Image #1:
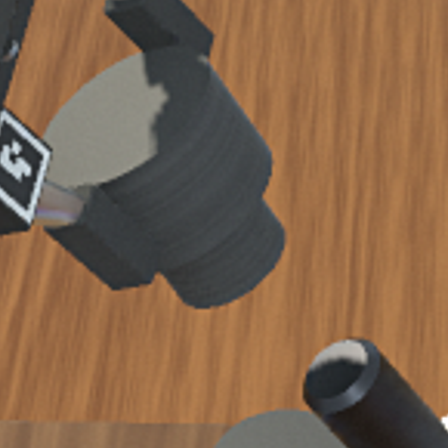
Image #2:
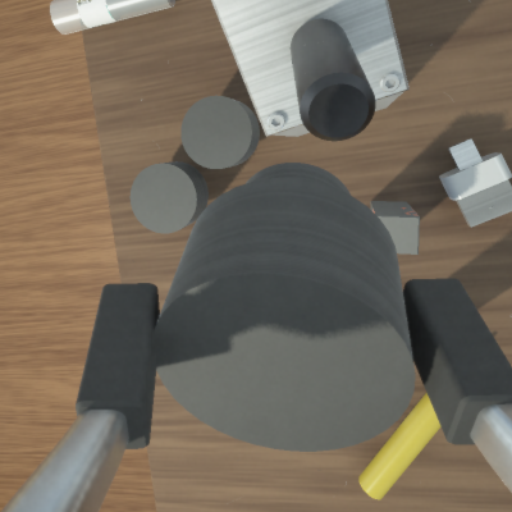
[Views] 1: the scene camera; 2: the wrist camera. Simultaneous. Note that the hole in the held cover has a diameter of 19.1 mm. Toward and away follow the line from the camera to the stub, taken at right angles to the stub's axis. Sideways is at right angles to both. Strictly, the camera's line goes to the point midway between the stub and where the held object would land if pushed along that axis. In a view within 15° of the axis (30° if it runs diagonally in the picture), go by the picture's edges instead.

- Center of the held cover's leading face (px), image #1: (232, 262)
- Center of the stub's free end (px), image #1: (335, 369)
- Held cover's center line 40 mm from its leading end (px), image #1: (126, 120)
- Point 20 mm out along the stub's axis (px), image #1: (283, 311)
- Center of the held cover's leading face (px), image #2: (294, 212)
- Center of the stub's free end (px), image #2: (338, 111)
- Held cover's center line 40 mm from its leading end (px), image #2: (277, 365)
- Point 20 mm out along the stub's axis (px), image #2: (350, 151)
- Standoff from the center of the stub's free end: 24.4 mm
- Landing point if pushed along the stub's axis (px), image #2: (289, 156)
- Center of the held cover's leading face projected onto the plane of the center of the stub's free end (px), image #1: (296, 333)

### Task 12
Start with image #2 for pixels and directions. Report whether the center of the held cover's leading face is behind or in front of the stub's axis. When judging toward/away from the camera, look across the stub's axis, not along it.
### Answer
Behind

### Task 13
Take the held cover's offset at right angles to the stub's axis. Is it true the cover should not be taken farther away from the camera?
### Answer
Yes

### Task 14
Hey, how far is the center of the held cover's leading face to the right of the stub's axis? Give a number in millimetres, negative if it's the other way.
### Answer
-13.5

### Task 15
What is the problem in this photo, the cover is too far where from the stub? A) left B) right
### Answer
A

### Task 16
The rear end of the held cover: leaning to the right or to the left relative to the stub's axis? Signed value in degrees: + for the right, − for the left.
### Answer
-7

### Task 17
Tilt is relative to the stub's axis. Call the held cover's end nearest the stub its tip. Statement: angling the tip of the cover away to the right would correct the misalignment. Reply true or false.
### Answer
false
